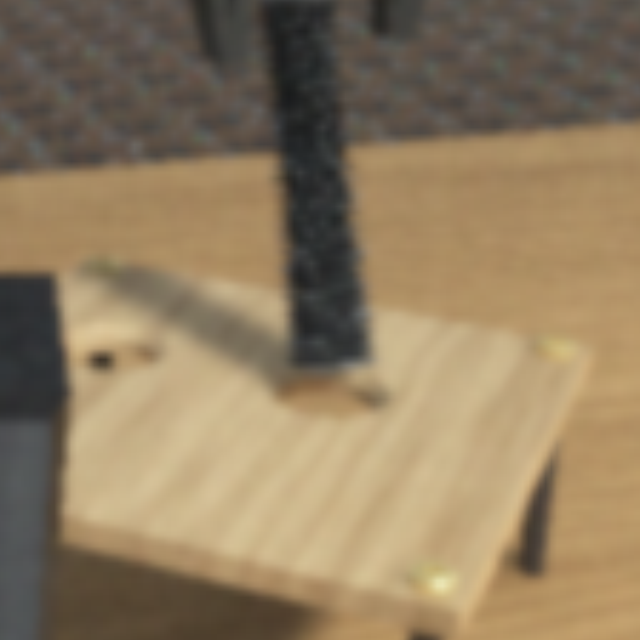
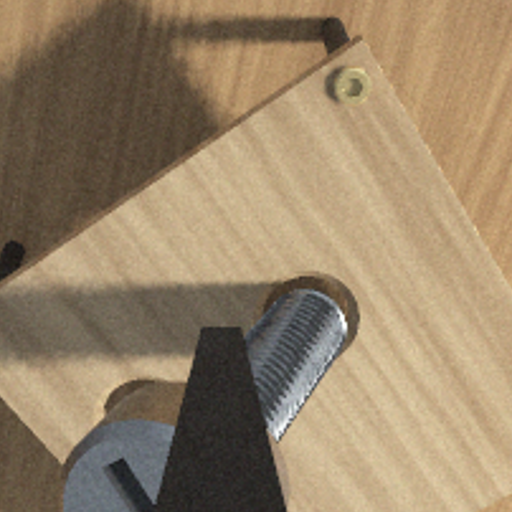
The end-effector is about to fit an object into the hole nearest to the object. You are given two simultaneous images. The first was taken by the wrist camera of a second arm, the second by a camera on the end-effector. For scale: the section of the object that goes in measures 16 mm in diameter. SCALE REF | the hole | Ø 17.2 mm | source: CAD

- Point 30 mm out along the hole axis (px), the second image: [316, 394]
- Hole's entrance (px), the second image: [306, 320]
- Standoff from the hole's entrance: 4.3 mm
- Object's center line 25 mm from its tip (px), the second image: [269, 375]
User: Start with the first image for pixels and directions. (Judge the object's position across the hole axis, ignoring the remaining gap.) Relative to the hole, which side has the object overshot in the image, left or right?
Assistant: Right
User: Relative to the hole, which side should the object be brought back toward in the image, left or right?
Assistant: Left
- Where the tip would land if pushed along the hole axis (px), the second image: [307, 316]
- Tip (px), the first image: [333, 367]
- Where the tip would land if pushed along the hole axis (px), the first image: [332, 389]
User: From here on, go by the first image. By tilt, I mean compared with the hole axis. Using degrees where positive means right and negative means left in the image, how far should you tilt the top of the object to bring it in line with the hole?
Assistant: 10°
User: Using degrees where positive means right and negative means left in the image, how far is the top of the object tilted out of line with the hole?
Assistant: -10°
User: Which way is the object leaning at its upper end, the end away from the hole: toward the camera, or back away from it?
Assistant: Back away from it
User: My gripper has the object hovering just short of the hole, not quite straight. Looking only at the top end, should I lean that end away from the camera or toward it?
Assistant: Toward the camera.
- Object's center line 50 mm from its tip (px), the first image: [303, 75]
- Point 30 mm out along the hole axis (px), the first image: [338, 226]
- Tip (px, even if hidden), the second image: [308, 326]
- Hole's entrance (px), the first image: [327, 390]
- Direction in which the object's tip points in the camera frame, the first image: [0.10, 0.99, 0.00]
